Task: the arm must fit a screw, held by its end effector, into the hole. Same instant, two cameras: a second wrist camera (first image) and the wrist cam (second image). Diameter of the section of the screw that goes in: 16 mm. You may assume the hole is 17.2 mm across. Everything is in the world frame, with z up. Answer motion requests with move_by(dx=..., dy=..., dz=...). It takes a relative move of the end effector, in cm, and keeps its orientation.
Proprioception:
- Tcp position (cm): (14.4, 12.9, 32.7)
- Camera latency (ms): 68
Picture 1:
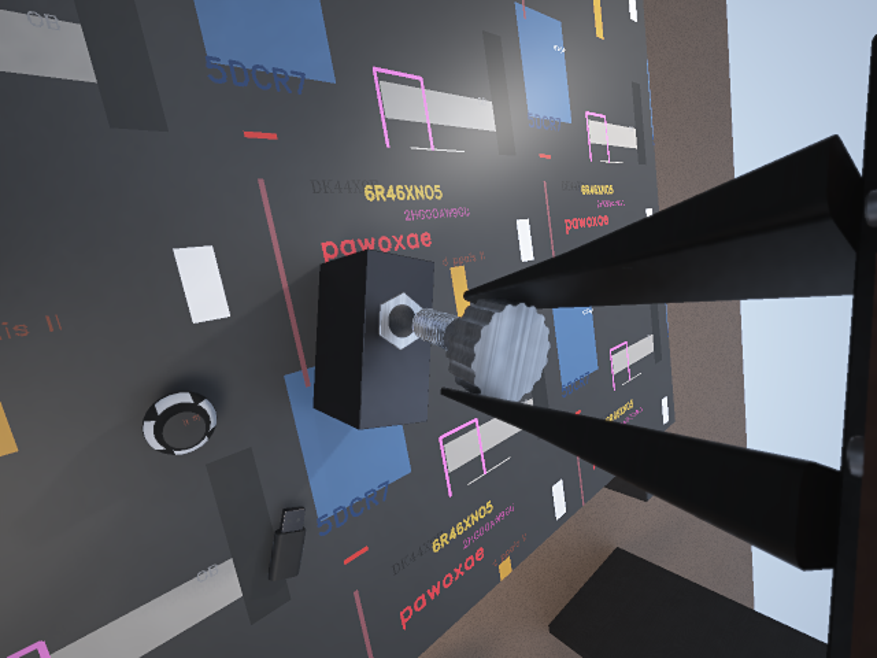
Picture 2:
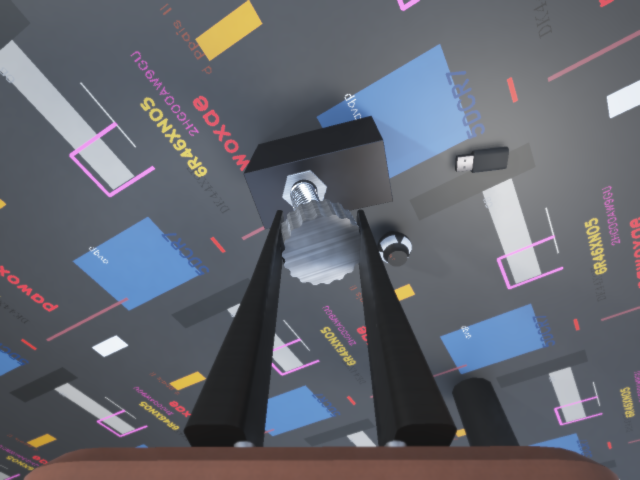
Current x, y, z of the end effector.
(14.4, 12.9, 32.7)
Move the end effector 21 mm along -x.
move_by(dx=-2.1, dy=0.0, dz=0.0)
